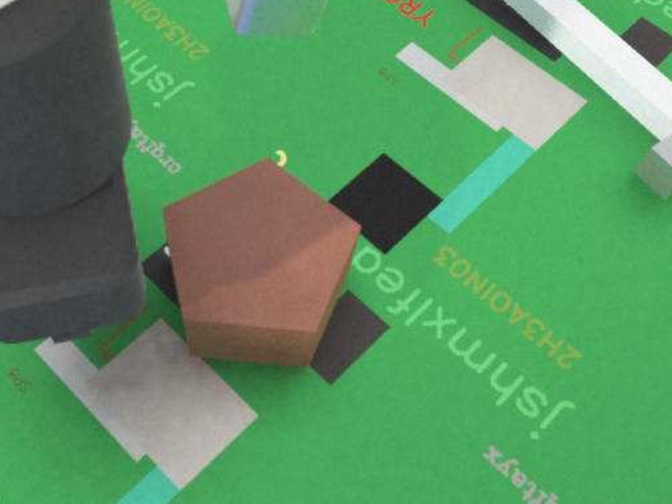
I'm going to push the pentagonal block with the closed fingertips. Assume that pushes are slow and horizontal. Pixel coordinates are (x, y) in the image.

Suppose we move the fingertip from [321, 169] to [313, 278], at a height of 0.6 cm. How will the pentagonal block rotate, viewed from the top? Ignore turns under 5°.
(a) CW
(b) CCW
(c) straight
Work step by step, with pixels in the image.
In the image, it goes mostly down.
The center of mass is at [257, 267]. Projected to the push's height, it's at [256, 282].
The push's line passes right of the center of mass.
Pushing down, right of the center of mass, turns it clockwise.
Answer: a
